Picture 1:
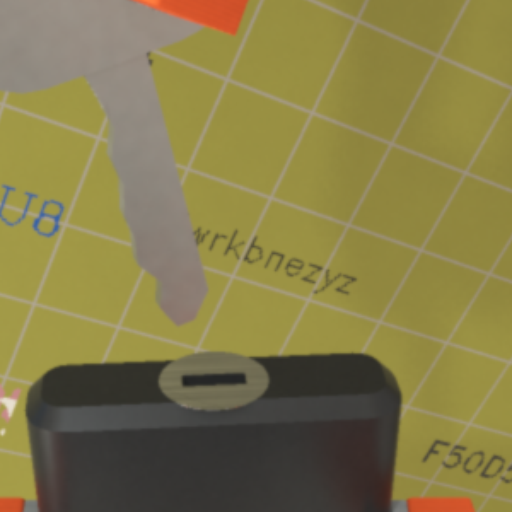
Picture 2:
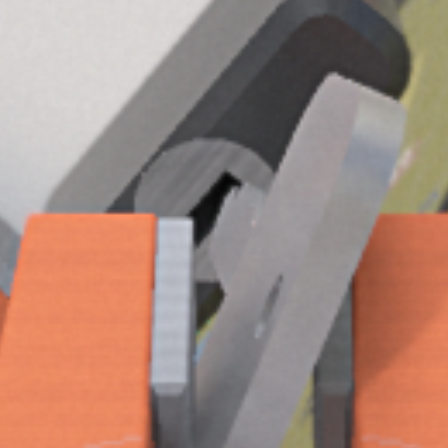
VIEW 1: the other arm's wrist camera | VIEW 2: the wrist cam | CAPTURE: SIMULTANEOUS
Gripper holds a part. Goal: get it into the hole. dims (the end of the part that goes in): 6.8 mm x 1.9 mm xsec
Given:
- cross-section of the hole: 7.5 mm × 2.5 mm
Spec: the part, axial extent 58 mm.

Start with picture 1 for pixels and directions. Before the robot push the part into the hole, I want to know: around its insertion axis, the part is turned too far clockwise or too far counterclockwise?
Too far counterclockwise
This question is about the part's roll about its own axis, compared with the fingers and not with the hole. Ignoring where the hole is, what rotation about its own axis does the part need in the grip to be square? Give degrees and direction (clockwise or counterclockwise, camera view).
23° counterclockwise
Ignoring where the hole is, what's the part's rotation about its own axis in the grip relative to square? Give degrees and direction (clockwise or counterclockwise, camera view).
23° clockwise
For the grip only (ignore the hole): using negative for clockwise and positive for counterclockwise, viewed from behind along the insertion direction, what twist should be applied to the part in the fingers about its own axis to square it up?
23°
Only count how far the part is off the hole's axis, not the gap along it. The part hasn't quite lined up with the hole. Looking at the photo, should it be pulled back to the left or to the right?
It should be pulled back to the right.
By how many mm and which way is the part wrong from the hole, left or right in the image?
3 mm left
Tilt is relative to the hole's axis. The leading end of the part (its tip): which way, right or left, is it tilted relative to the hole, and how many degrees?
Right, 12°
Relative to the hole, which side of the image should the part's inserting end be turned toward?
Left
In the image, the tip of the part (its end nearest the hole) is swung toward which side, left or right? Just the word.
right
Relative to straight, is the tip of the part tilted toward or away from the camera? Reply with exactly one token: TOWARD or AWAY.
AWAY
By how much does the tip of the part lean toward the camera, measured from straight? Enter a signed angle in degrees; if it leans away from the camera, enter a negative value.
-6°
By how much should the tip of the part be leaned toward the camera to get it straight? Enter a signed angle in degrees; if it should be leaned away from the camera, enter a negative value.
6°
